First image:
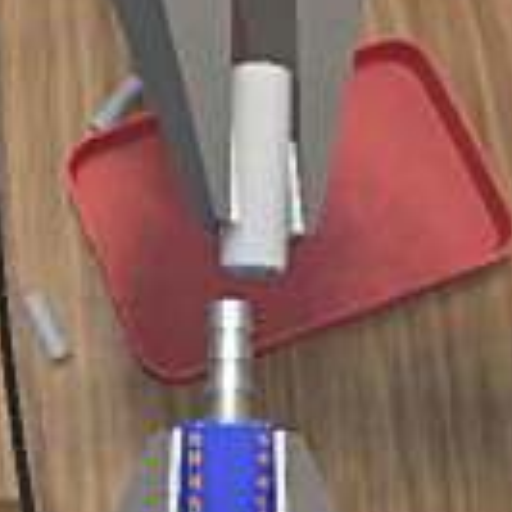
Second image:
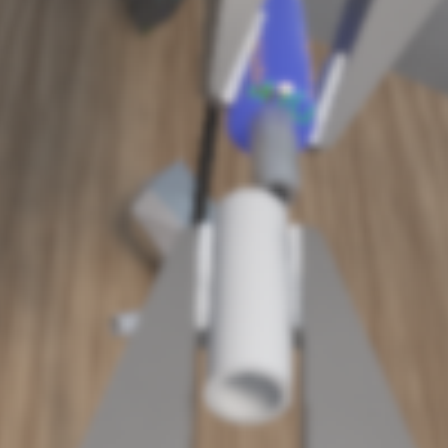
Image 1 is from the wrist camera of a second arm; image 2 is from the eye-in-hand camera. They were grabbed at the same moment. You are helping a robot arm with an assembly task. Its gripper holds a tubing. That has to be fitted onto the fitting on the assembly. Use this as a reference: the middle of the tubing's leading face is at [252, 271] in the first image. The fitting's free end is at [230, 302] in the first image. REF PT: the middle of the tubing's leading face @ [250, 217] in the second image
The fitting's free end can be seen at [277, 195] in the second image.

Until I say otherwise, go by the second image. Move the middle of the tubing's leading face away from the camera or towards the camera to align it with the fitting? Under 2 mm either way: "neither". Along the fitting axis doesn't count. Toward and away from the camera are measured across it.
neither
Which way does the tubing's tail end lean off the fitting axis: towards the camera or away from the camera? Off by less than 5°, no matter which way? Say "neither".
neither
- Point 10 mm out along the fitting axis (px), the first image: [230, 233]
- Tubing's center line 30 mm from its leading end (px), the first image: [259, 78]
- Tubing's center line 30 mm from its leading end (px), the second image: [248, 391]
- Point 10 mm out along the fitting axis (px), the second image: [280, 243]
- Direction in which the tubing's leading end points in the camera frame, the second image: [-0.01, -0.68, 0.73]
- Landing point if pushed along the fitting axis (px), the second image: [249, 195]
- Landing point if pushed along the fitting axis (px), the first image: [252, 304]
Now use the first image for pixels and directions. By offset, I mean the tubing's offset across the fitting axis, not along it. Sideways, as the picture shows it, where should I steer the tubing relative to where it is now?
Further left
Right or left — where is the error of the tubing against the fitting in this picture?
Right
